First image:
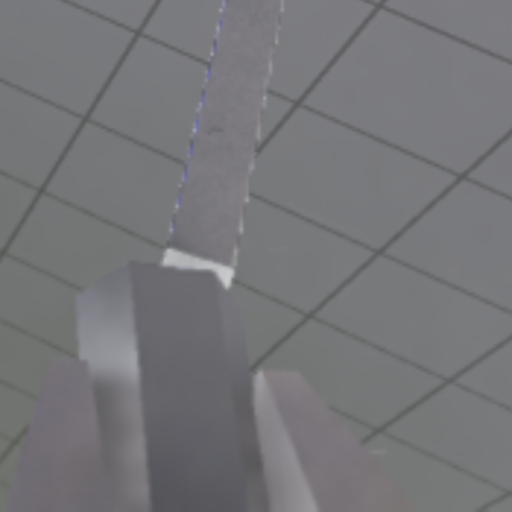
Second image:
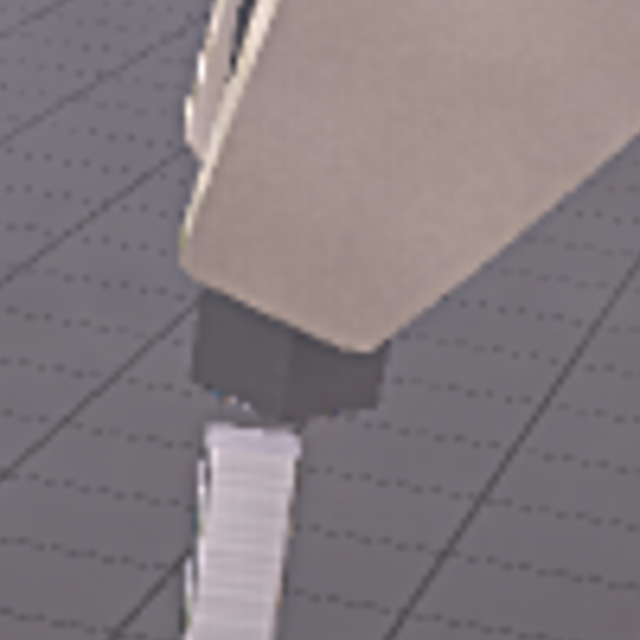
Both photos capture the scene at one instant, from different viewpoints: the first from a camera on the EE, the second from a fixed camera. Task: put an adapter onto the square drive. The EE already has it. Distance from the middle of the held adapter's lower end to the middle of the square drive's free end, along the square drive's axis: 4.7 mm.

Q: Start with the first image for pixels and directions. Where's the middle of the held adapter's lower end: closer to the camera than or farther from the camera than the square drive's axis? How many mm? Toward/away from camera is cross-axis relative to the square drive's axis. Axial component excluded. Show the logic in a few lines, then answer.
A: The first image: leading end at [157, 299], square drive at [195, 275]
The second image: leading end at [286, 369], square drive at [253, 441]
Let g be the gap along the axis, d the offset away from the first image's camera, and s the offset to the right in the first image
s ≈ -2.9 mm
In the first image it looks 3.0 mm out along the axis: 0.86 g + 0.52 d + 0.01 s = 3.0
In the second image it looks 1.6 mm across the axis (right is positive): -1.0 d + 0.08 s = 1.6
Solving: g = 4.6 mm, d = -1.8 mm
So: 1.8 mm closer

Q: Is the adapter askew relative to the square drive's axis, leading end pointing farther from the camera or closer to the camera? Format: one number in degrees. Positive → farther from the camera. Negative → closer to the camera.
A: -1

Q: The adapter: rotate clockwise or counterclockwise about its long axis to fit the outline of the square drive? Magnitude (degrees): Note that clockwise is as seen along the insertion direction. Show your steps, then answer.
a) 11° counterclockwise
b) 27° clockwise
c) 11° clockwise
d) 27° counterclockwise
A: Across its leading end, its midline runs from [90, 311] to [227, 287]
Matched to the square drive, that would run from [86, 295] to [229, 303]
So it's rolled about 27° counterclockwise
So: b

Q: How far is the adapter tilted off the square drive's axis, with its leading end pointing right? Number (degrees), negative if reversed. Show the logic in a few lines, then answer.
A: Leading end at [157, 299]
10 mm back along its center line: [169, 408]
If it were straight, that would be at [134, 401]
The difference has a component of 35.7 px right
At about 12.07 px/mm, that's 35.7 / 12.07 = 3.0 mm
Its back end leans asin(3.0 / 10) = 17° that way, so its leading end points left
So: -17
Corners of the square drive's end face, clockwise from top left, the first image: [166, 247], [234, 269], [223, 303], [158, 281]
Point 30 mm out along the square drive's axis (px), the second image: [310, 15]
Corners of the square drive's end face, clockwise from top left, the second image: [207, 424], [297, 434], [300, 458], [209, 447]
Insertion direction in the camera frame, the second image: [-0.12, 0.95, 0.27]
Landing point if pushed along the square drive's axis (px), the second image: [277, 433]
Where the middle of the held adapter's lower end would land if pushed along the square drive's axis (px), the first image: [167, 256]
